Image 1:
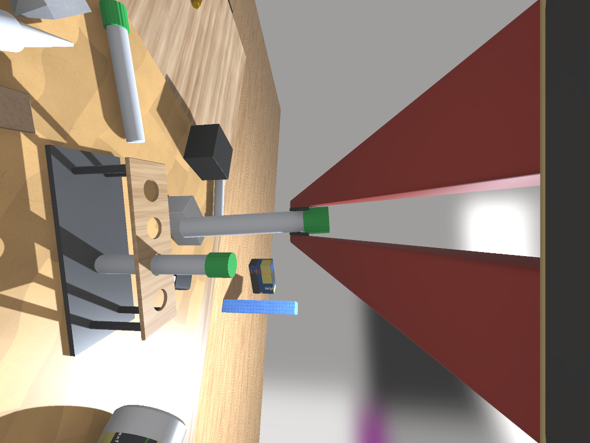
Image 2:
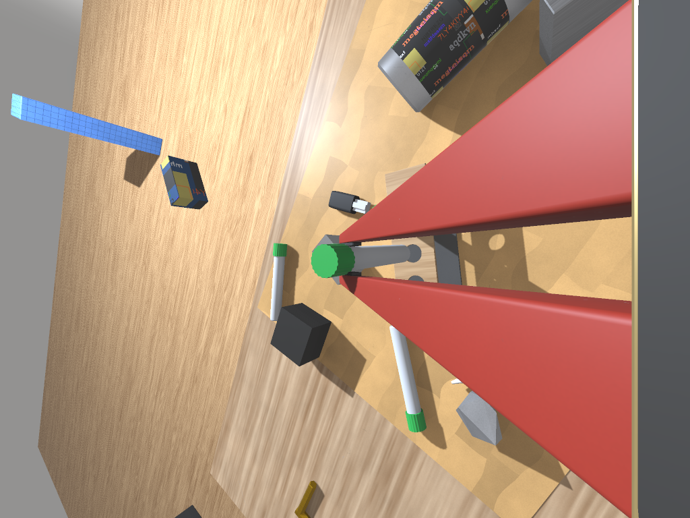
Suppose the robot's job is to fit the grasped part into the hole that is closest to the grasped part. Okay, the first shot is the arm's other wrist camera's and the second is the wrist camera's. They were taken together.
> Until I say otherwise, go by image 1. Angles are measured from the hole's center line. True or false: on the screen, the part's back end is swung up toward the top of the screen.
True
